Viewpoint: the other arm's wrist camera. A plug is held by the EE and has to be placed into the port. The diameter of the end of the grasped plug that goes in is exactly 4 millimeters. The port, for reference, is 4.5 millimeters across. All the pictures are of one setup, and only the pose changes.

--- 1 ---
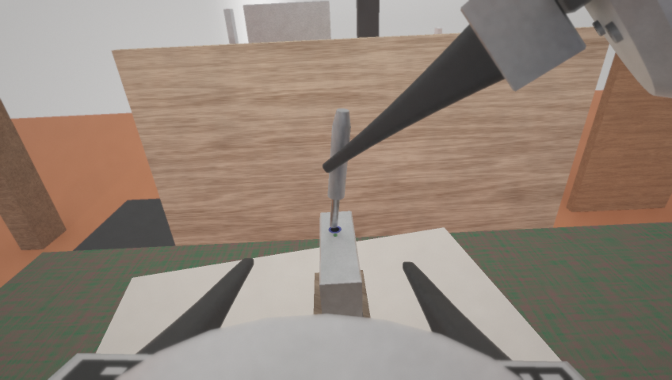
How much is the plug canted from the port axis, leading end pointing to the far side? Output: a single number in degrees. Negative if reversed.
+2
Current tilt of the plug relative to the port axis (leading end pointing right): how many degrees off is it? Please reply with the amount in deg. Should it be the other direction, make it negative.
-6
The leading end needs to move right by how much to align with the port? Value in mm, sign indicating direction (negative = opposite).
+1

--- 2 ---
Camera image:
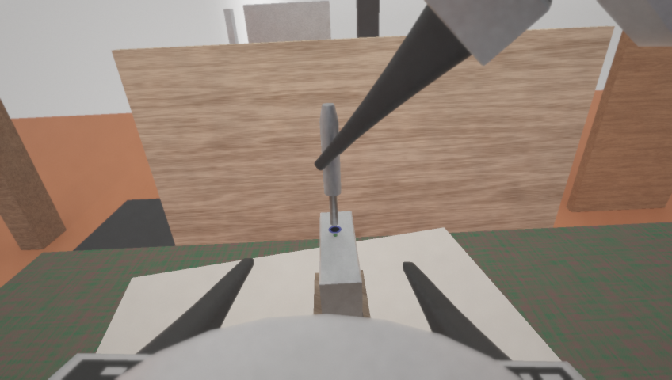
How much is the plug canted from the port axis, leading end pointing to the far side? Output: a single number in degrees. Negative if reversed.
0
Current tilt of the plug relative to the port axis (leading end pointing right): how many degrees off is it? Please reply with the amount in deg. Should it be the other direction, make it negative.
0
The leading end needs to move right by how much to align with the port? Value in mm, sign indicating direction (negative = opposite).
0

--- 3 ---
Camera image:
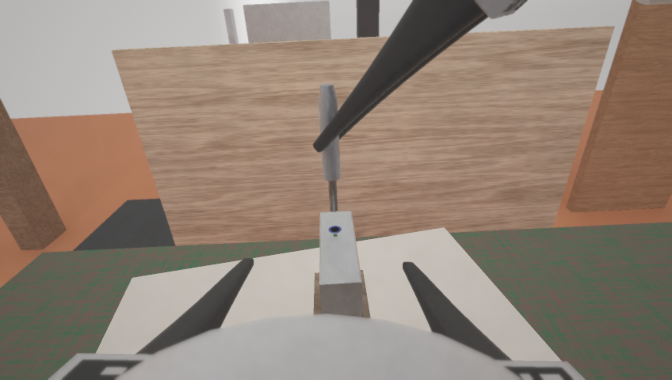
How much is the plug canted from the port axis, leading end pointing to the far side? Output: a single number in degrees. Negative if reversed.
0
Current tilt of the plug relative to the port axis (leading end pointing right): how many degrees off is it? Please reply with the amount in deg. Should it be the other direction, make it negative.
0
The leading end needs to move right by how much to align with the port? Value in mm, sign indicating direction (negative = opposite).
0

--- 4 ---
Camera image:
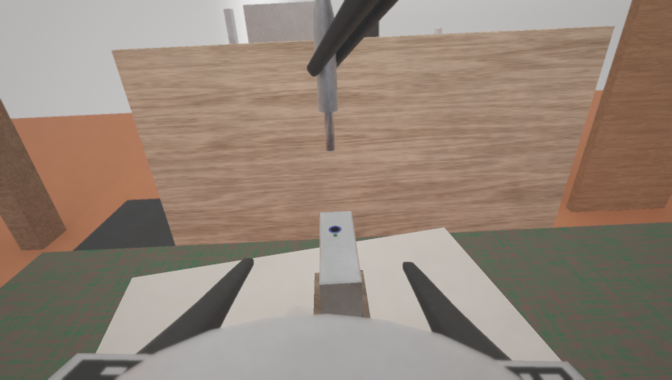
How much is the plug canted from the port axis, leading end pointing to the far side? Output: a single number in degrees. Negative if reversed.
0
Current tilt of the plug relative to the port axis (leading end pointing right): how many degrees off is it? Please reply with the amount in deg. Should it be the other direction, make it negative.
0
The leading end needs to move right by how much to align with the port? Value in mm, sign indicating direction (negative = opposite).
0
